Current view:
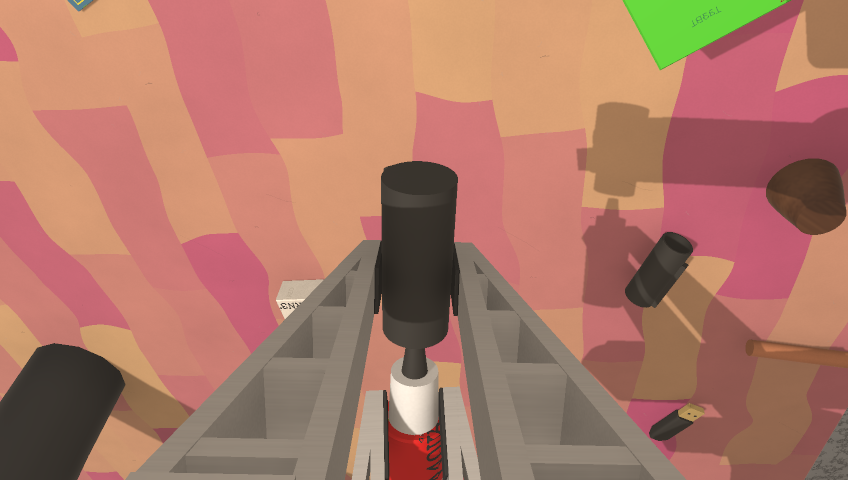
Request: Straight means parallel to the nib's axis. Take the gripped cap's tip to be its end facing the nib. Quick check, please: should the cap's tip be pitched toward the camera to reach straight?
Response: Yes
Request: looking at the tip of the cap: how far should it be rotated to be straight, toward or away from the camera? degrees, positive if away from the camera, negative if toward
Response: -3°
